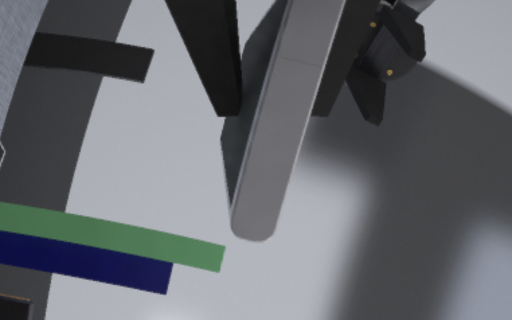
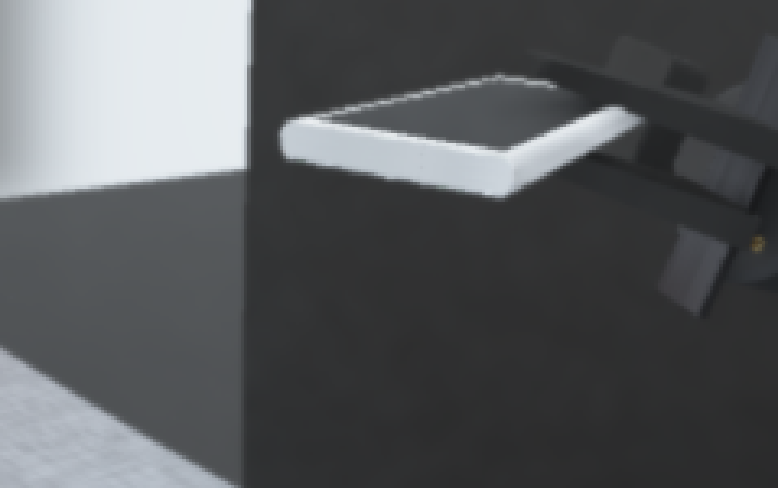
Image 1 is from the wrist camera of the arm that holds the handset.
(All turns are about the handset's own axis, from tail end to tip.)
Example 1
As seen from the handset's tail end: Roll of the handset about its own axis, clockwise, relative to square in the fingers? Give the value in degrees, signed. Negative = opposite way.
15.0

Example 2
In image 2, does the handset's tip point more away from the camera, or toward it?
Toward

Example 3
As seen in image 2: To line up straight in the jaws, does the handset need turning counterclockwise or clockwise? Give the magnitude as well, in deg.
Clockwise, 15.0°

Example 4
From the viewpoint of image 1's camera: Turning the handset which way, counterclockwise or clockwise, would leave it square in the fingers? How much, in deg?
Counterclockwise, 15.0°
